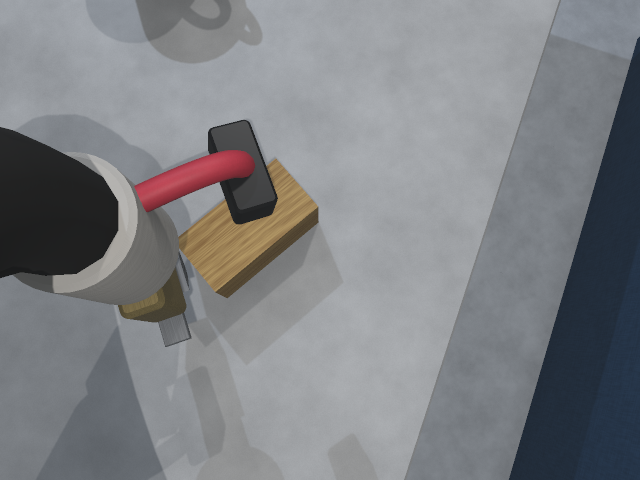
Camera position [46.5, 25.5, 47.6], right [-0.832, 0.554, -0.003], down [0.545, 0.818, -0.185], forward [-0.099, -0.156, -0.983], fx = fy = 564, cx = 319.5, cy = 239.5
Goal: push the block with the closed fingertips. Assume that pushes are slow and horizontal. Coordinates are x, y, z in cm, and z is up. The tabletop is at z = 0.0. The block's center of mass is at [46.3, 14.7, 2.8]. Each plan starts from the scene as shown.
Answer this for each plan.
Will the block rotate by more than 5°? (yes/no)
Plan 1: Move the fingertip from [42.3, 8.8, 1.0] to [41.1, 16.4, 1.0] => yes
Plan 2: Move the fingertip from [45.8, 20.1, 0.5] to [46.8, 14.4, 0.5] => yes
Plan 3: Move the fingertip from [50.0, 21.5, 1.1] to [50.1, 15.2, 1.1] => yes
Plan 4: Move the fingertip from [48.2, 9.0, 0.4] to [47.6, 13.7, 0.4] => yes
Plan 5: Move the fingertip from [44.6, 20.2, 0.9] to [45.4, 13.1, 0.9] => yes
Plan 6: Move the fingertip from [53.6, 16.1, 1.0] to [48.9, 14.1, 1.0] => yes
